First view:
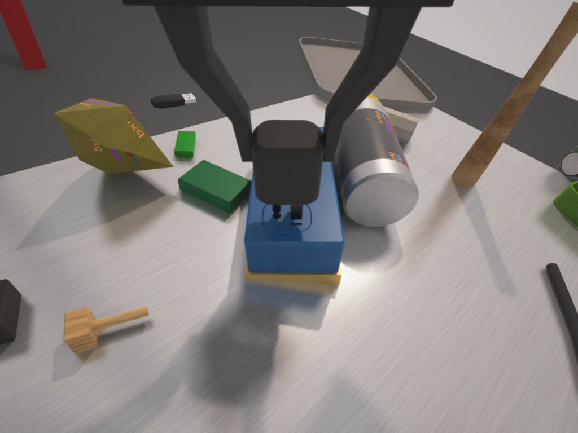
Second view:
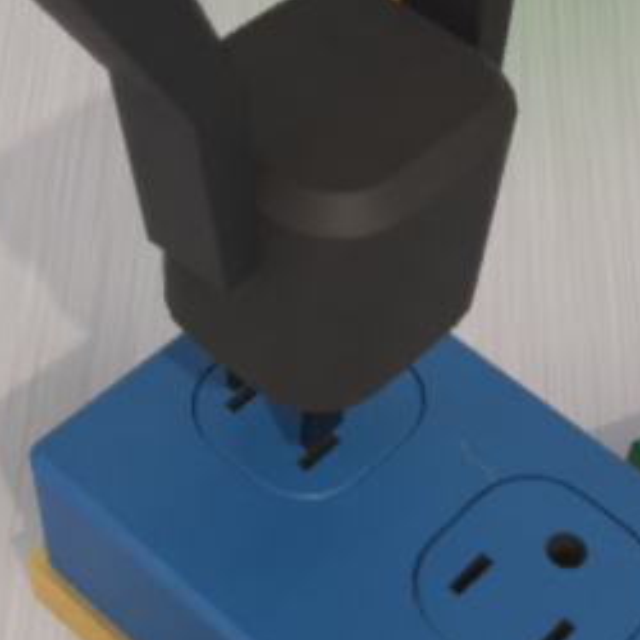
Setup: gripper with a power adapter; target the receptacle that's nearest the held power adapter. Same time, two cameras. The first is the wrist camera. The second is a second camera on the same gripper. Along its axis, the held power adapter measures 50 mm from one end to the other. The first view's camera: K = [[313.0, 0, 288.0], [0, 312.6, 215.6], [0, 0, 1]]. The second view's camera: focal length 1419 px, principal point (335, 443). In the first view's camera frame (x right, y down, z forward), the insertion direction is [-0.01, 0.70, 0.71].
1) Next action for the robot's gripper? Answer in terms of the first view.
It's lined up and straight, so push it straight in.
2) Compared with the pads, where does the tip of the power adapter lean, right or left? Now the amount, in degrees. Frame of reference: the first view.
0°
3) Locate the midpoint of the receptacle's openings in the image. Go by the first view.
(286, 215)
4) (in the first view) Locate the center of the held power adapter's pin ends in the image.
(286, 211)
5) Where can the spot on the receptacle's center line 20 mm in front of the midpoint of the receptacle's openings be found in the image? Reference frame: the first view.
(287, 189)
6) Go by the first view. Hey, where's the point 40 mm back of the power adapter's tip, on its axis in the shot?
(287, 151)
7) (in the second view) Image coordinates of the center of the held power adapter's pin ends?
(311, 383)
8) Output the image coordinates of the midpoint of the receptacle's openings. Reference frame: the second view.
(309, 400)
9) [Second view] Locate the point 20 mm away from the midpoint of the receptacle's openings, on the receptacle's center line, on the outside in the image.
(319, 300)
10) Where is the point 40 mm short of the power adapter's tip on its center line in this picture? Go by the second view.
(334, 154)
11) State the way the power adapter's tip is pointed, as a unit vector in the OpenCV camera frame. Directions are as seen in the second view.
[-0.07, 0.57, 0.82]
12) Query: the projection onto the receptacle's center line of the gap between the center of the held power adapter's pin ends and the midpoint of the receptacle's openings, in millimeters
3.8 mm
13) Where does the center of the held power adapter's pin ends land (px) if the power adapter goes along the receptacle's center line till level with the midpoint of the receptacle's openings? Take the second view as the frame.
(310, 400)
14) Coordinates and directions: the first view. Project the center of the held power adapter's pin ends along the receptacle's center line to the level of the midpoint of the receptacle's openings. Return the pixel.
(286, 215)
